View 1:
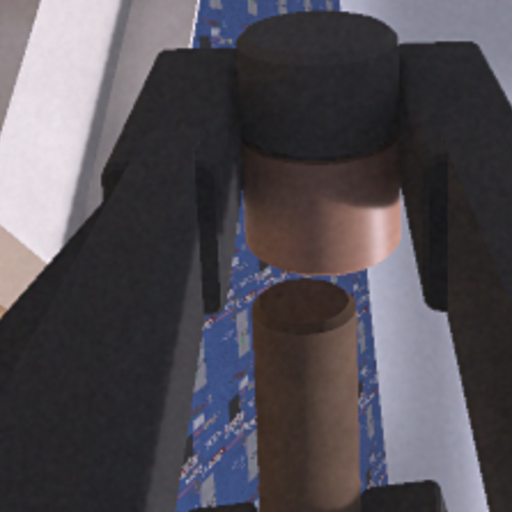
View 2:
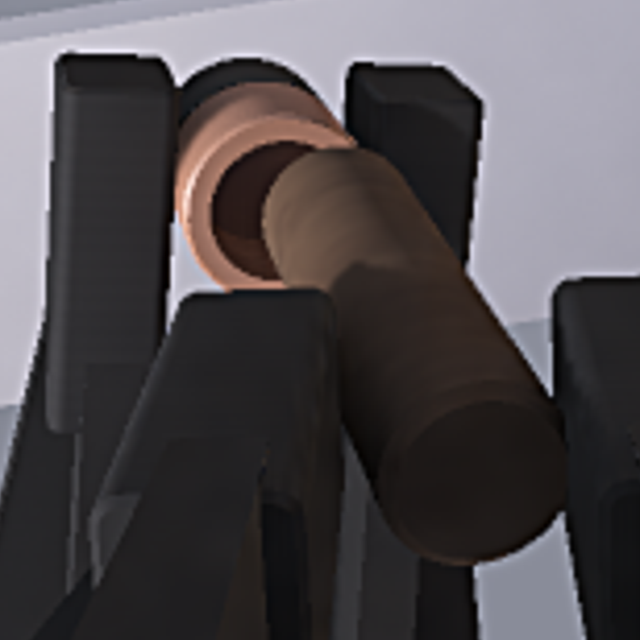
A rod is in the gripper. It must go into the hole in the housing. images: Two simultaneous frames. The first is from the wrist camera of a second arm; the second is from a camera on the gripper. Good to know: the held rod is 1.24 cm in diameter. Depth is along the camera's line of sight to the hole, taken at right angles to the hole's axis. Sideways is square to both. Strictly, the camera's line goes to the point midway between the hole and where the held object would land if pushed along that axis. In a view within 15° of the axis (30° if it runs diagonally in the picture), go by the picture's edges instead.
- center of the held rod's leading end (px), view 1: (303, 299)
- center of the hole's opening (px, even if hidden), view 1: (322, 236)
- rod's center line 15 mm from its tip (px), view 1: (307, 415)
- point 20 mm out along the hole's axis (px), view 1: (327, 391)
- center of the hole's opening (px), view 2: (283, 211)
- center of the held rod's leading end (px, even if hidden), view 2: (335, 213)
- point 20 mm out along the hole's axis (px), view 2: (326, 288)
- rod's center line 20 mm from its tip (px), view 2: (389, 312)
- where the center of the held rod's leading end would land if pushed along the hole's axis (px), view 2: (313, 180)
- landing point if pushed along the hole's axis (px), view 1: (301, 224)

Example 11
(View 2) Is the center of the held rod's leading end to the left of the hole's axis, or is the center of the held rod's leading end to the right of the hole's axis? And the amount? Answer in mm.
3.7 mm right

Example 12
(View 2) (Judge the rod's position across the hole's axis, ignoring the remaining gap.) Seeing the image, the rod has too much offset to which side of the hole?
The right

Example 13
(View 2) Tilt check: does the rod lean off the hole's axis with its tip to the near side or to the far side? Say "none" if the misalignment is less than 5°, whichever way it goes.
none

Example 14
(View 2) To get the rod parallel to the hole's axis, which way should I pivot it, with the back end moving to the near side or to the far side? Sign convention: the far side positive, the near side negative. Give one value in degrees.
-3.0

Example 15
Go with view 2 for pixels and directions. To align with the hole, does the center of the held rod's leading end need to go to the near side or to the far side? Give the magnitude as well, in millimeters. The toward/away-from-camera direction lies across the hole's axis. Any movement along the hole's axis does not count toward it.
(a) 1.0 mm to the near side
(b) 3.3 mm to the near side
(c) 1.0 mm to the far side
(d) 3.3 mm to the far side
c

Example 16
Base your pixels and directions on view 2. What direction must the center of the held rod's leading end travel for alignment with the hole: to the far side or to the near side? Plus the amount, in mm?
1.0 mm to the far side

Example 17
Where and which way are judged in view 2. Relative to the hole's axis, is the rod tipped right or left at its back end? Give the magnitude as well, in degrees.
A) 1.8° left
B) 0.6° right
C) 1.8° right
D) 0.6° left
A

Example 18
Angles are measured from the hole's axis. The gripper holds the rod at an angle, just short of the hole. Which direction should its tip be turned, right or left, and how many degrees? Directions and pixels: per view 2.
Left, 1.8 degrees
